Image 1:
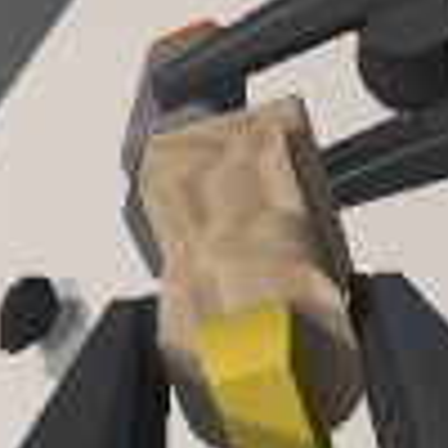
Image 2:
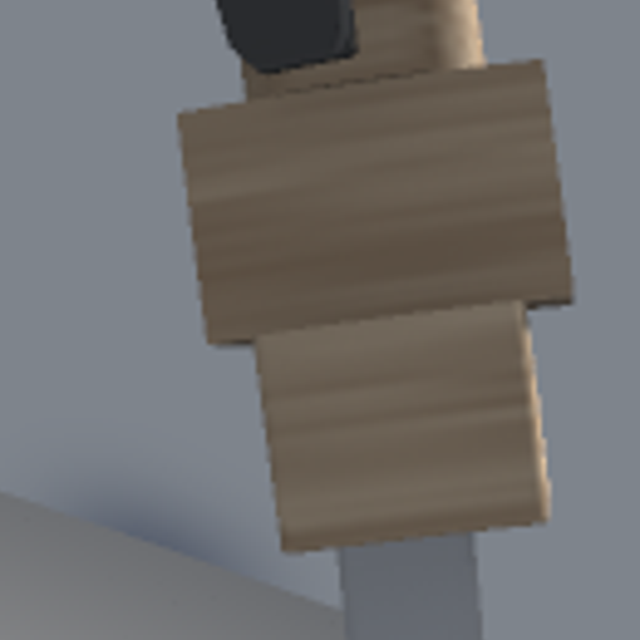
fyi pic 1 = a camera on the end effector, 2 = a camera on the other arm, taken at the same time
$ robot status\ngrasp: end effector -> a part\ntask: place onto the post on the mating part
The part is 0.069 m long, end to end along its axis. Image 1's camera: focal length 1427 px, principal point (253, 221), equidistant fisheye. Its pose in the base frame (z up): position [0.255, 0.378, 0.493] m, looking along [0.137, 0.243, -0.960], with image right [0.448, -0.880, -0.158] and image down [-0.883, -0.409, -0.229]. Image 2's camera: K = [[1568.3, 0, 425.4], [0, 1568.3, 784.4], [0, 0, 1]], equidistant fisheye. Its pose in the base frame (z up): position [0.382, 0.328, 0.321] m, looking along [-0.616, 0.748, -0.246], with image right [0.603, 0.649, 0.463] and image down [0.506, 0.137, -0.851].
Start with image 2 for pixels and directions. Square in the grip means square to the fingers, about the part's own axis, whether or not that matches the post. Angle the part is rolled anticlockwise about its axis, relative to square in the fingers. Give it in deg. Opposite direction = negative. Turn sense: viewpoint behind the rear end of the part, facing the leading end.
12

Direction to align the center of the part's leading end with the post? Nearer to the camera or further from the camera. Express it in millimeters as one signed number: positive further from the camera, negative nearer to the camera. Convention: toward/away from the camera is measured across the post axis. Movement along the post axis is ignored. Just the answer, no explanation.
10.8

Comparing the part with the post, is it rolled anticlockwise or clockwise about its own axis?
clockwise

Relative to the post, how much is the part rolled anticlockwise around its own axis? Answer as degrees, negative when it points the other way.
-6

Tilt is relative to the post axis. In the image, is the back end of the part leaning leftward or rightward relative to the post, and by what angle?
Leftward, 2°

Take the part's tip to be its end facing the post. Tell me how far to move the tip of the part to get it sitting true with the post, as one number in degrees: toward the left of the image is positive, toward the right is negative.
2°

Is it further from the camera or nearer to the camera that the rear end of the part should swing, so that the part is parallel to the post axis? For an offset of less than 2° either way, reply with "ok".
ok
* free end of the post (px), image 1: (178, 229)
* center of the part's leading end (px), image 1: (245, 190)
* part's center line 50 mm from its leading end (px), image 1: (260, 343)
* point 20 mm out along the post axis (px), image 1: (173, 279)
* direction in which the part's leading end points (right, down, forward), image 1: [-0.04, -0.34, 0.94]
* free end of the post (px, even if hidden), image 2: (404, 533)
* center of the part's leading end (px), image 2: (424, 526)
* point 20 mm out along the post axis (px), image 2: (384, 325)
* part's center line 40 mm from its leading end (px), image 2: (366, 83)
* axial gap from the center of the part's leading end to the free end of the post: 1.3 mm
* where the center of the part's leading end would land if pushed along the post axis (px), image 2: (425, 541)
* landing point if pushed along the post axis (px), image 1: (245, 188)

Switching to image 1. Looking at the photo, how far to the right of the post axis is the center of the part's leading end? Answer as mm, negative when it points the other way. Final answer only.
9.0

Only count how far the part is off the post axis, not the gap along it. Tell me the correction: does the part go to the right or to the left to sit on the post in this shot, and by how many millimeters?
To the left, 9.0 millimeters
